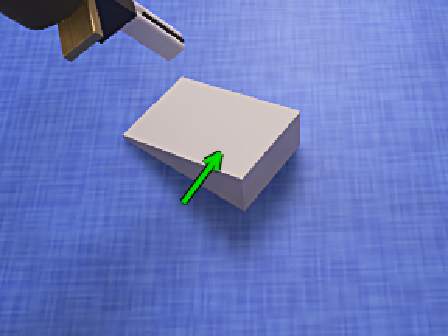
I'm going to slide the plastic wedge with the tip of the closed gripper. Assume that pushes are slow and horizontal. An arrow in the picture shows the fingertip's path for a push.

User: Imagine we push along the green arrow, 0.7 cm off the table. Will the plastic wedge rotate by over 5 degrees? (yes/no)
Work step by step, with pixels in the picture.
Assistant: The push goes from (184, 201) to (218, 154).
In the picture, it goes mostly up.
The center of mass is at (227, 140).
The push's line passes through the center of mass.
Pushing up, through the center of mass, slides it with almost no turn.
Answer: no
